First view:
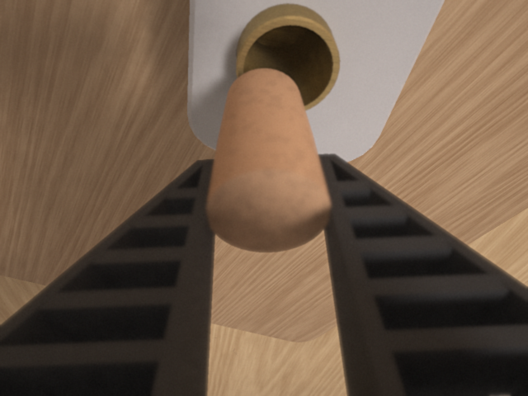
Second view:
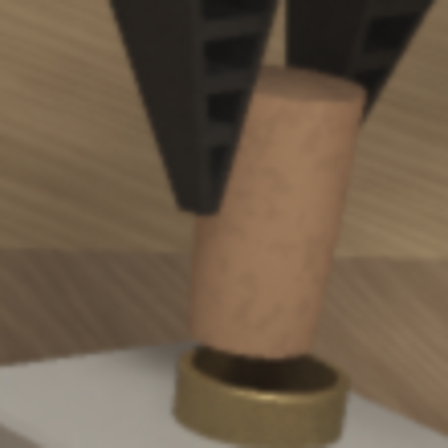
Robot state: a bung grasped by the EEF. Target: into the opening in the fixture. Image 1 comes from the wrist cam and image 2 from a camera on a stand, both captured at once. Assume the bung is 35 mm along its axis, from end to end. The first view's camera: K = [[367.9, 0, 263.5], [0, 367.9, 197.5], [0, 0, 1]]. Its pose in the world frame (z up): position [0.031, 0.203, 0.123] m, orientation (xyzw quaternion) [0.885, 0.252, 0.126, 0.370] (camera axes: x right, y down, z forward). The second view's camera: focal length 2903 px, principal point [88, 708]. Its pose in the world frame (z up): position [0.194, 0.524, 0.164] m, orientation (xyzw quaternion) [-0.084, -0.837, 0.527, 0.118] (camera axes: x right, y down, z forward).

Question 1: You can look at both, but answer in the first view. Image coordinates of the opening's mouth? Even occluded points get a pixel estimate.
[288, 71]
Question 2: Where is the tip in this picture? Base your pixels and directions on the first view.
[263, 103]
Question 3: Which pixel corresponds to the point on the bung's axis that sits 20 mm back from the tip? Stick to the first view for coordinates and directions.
[266, 158]
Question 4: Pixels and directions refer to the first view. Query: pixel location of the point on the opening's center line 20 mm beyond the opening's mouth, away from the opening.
[297, 122]
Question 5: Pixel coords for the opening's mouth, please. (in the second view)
[264, 368]
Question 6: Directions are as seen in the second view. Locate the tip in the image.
[250, 337]
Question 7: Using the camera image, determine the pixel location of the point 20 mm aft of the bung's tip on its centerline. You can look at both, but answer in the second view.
[271, 194]
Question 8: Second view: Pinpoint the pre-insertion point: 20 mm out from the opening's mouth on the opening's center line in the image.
[285, 224]
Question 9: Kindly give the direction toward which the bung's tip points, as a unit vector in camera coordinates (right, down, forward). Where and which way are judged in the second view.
[-0.12, 0.91, 0.41]
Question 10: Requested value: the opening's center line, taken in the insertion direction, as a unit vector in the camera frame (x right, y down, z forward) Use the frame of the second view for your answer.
[-0.11, 0.90, 0.42]
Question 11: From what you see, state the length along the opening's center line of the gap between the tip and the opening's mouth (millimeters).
1.4
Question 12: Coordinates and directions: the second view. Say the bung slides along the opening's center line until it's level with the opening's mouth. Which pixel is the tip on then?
[249, 347]
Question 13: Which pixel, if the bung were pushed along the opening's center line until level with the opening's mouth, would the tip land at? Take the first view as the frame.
[263, 100]
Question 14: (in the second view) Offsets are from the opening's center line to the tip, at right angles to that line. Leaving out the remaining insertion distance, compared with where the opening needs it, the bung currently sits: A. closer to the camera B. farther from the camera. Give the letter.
B
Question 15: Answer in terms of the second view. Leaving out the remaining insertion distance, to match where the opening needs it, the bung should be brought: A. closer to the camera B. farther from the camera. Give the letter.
A
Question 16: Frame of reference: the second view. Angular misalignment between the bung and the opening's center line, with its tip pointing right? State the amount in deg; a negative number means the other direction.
-0.4
